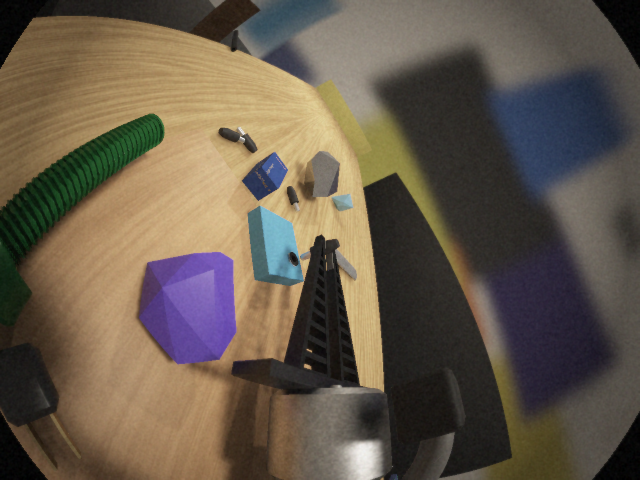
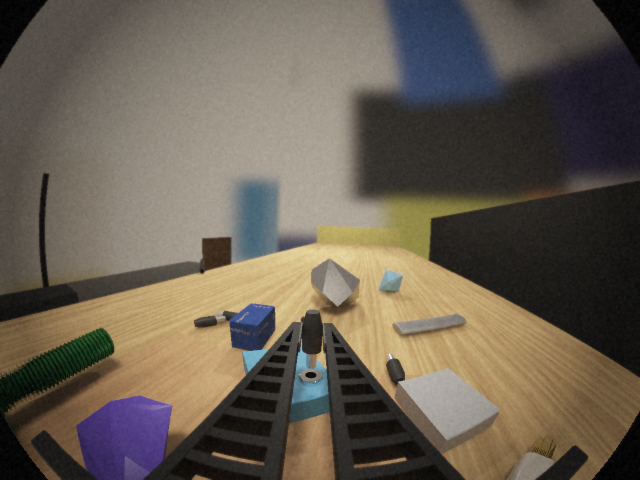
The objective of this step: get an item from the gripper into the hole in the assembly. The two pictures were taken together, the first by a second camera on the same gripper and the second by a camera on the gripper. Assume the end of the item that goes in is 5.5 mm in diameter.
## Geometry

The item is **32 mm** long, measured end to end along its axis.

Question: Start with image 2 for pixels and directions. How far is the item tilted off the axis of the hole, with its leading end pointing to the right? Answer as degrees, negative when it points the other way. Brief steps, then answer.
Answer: Leading end at (311, 366)
30 mm back along its center line: (312, 316)
If it were straight, that would be at (312, 316)
The difference has a component of 0.2 px to the right
At about 2.08 px/mm, that's 0.2 / 2.08 = 0.1 mm
Its back end leans asin(0.1 / 30) = 0° that way
So: 0
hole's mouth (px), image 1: (293, 258)
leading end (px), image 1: (301, 257)
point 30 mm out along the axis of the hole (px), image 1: (325, 245)
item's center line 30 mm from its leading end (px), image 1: (335, 243)
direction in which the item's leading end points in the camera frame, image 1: [-0.85, 0.37, 0.37]
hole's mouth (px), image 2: (310, 375)
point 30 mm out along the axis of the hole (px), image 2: (312, 328)
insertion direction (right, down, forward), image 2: [-0.04, 1.00, 0.05]
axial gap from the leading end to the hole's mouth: 7.7 mm
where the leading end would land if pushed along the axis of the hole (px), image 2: (310, 377)
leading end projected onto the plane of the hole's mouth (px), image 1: (293, 261)
